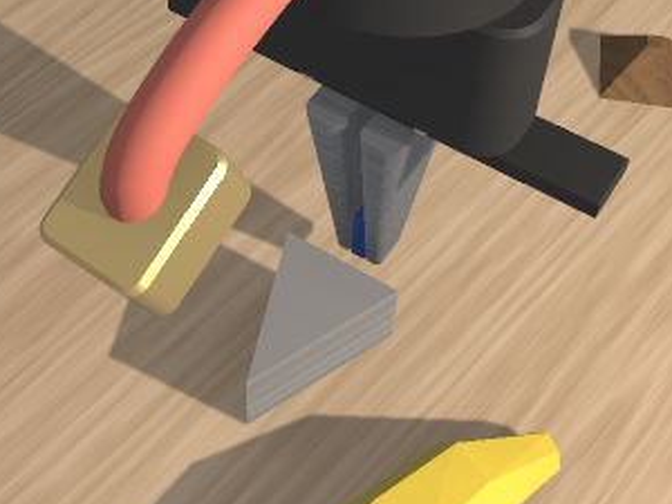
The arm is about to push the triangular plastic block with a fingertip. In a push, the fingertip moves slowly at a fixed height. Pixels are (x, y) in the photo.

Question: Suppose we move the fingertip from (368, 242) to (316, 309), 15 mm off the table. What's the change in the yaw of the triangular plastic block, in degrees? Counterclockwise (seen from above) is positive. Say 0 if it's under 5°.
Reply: 0

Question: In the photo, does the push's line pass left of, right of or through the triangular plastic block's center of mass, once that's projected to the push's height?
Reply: Through it

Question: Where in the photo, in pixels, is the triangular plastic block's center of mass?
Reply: (310, 322)

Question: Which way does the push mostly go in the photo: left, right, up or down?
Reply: down
